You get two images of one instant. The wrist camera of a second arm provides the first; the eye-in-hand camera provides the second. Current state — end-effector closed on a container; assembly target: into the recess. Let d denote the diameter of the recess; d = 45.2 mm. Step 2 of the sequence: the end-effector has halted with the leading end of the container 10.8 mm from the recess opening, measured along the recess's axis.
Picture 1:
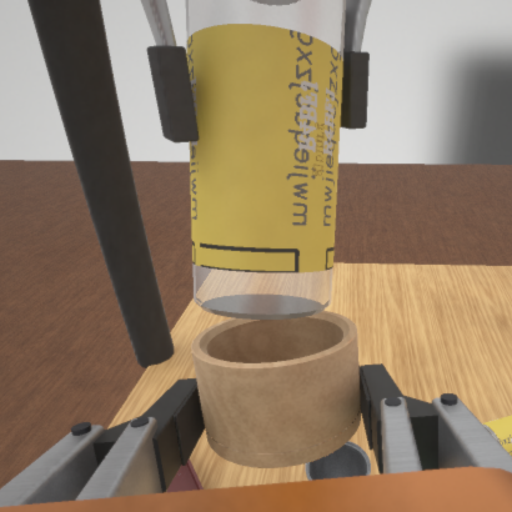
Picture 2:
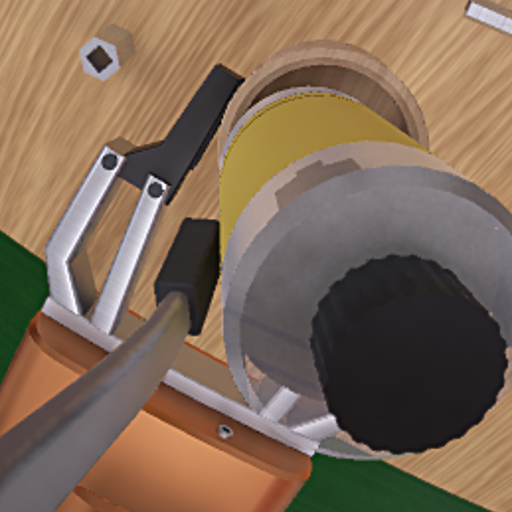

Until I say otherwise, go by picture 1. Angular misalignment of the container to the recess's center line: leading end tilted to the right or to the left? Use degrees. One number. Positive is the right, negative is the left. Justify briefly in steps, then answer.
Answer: Leading end at (264, 305)
50 mm back along its center line: (266, 135)
If it were straight, that would be at (244, 133)
The difference has a component of 21.5 px to the right
At about 3.56 px/mm, that's 21.5 / 3.56 = 6.0 mm
Its rear end leans asin(6.0 / 50) = 7° that way, so its leading end points to the left
Answer: -7

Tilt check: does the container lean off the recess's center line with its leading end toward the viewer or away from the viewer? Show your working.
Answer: If it were straight, the container would be seen about 74° from end-on
It's seen about 78° from end-on
Its rear end leans 78 - 74 = 4° away from the viewer, so its leading end points toward the viewer
Answer: toward

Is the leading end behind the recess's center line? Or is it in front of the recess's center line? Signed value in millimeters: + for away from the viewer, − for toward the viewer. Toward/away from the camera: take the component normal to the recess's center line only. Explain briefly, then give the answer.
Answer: Picture 1: leading end at (264, 305), recess at (275, 332)
Picture 2: leading end at (307, 173), recess at (323, 154)
Let g be the gap along the axis, d the offset away from picture 1's camera, and s the offset to the right in picture 1
s ≈ -2.7 mm
In picture 1 it looks 9.0 mm out along the axis: 0.94 g + 0.33 d = 9.0
In picture 2 it looks 4.4 mm out along the axis: 0.21 g - 0.88 d + 0.41 s = 4.4
Solving: g = 10.9 mm, d = -3.7 mm
Answer: -3.7
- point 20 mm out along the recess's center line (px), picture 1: (269, 273)
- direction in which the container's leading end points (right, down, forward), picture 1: [-0.05, 0.97, 0.23]
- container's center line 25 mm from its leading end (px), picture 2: (322, 201)
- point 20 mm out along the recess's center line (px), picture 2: (324, 173)
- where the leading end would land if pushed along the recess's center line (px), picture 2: (308, 163)
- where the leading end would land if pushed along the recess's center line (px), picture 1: (268, 336)
